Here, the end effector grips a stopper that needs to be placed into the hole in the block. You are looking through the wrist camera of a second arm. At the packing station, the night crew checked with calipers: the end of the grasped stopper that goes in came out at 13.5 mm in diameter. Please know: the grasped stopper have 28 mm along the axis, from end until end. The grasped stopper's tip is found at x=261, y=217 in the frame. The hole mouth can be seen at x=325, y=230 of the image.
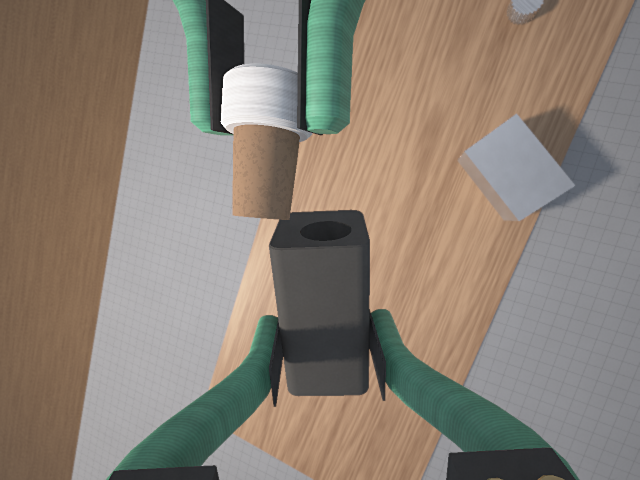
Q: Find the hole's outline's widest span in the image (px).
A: 51
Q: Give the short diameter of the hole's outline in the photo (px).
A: 20
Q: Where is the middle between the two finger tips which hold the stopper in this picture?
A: x=268, y=132
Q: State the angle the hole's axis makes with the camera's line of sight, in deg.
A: 68
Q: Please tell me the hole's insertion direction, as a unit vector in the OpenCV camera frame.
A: [0.06, 0.91, 0.41]
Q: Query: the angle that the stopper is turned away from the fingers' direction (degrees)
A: 8
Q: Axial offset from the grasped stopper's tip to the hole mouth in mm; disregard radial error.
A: 10.7 mm
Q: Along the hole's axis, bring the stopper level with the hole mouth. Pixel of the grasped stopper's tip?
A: x=267, y=261
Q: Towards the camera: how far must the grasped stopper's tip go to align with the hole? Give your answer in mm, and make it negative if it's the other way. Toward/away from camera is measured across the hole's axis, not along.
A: -15.8
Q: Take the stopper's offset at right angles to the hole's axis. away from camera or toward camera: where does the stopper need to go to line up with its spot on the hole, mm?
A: away from camera, 15.8 mm
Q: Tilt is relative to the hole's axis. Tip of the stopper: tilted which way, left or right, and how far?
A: 10° to the left
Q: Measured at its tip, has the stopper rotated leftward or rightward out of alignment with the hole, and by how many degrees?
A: Leftward, 10°
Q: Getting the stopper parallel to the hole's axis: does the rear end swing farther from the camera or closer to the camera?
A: Closer
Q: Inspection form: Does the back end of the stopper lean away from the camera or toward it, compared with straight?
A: The back end leans 19° away from the camera.
